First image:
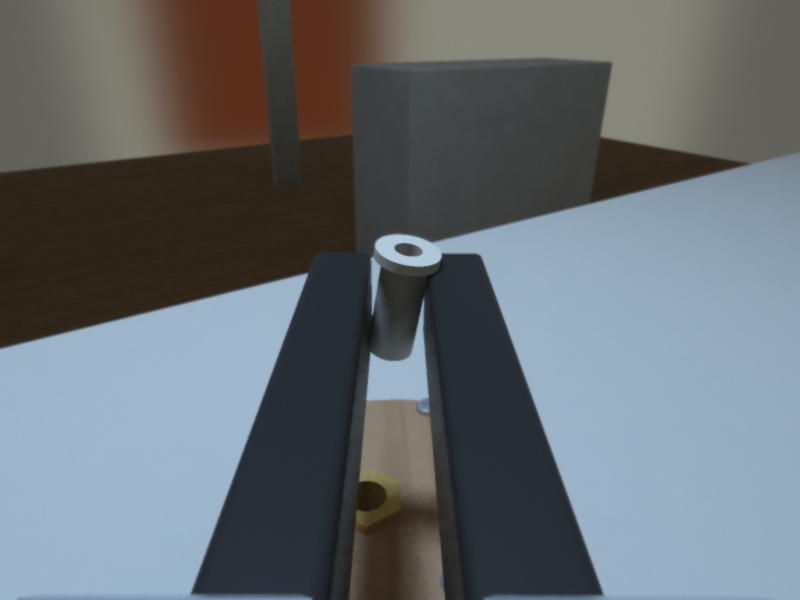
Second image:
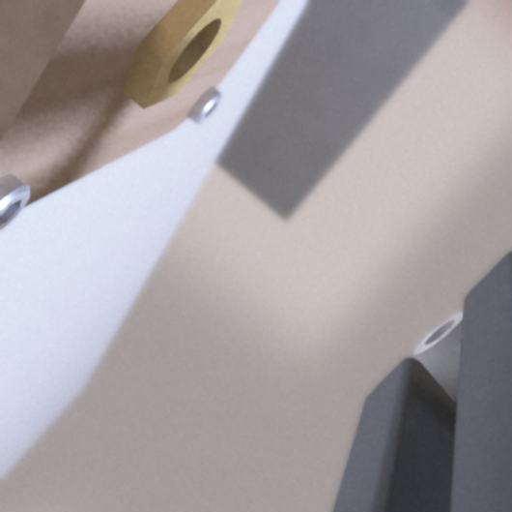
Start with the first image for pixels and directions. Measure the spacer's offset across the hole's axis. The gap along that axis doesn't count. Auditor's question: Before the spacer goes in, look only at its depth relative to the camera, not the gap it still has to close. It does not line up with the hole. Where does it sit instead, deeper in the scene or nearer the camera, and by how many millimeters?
Nearer the camera, 4.4 mm

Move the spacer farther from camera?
Yes

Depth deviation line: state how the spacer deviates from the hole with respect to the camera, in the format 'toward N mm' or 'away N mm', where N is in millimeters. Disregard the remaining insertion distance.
toward 4.4 mm

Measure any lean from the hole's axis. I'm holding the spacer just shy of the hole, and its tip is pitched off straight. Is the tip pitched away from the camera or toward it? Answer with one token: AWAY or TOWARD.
AWAY

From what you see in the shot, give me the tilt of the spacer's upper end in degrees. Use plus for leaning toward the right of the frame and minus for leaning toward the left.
9°

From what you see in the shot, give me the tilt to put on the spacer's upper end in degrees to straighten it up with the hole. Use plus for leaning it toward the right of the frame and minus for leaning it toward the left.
-9°

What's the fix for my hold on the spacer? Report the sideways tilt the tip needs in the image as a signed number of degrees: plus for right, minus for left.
9°

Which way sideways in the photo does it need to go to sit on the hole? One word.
left
